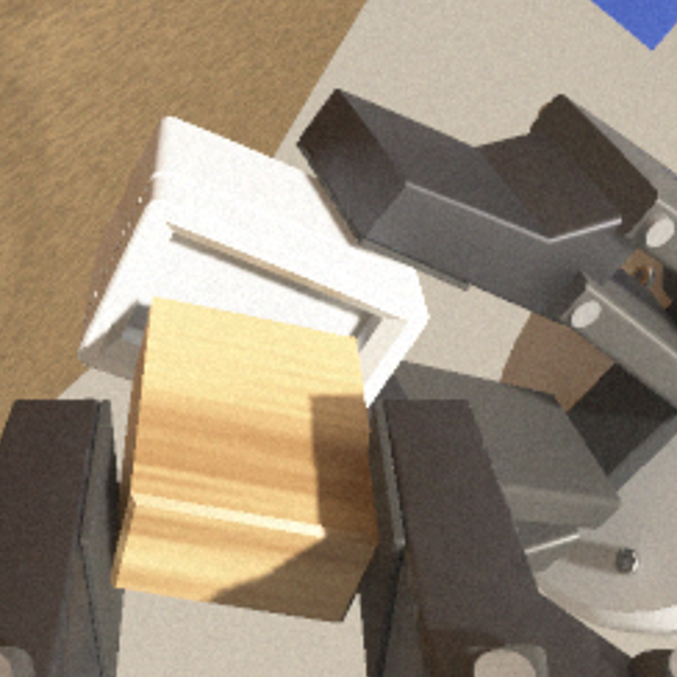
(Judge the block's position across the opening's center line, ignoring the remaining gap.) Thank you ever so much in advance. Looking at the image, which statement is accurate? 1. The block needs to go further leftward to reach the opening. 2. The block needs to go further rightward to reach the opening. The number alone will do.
2
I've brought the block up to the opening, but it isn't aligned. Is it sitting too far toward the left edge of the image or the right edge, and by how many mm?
The left edge, 1.1 mm
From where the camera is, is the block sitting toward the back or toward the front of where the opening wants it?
back
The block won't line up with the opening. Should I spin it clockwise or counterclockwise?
Spin it 12° clockwise.
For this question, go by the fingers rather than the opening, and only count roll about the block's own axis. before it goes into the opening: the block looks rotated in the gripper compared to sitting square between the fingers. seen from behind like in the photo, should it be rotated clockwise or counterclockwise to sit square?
counterclockwise
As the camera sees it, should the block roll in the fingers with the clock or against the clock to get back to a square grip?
against the clock
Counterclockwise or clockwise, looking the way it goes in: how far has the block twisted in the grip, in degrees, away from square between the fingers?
clockwise, 14 degrees
